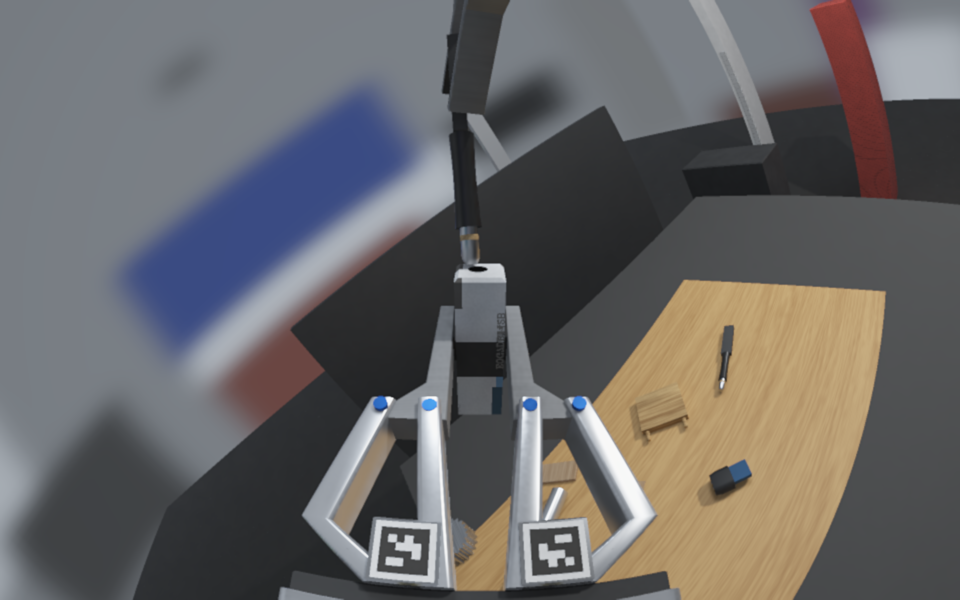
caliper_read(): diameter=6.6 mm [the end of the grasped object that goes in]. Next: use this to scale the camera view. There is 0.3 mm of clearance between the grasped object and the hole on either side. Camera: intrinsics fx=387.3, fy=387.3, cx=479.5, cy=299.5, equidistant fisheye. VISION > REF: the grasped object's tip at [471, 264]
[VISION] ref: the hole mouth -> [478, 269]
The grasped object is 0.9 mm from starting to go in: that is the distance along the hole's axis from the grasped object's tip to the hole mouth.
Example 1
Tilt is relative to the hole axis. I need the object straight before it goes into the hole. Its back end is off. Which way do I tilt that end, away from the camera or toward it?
Toward the camera.
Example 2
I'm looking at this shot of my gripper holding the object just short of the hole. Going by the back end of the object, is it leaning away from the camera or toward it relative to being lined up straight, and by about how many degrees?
Away from the camera, 21°
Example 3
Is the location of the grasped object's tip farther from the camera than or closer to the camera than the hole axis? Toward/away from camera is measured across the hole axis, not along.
Farther
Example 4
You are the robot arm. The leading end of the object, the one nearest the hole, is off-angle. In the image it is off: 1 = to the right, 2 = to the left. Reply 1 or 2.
1
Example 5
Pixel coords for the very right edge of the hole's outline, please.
[487, 269]
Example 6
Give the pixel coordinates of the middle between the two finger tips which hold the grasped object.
[460, 101]
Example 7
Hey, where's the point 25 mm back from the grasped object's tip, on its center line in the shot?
[466, 197]
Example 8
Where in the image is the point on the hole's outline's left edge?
[468, 269]
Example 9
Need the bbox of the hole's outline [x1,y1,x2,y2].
[468, 265, 487, 272]
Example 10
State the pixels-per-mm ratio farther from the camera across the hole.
0.9
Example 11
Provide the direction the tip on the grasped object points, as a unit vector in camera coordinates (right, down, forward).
[0.08, 1.00, 0.05]
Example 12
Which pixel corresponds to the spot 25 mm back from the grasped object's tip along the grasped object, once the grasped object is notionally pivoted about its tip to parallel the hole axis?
[470, 196]
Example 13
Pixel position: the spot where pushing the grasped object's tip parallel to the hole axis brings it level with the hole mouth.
[471, 267]
